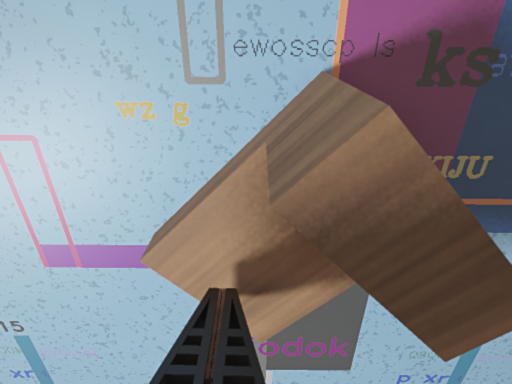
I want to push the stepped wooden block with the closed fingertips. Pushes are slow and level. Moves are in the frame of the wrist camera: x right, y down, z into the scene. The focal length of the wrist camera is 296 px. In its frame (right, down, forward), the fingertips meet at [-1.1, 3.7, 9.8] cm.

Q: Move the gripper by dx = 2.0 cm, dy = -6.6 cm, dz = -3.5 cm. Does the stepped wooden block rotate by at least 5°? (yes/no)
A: yes

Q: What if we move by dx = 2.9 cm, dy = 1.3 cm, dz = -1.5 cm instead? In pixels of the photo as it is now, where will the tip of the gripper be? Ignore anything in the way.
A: [320, 371]
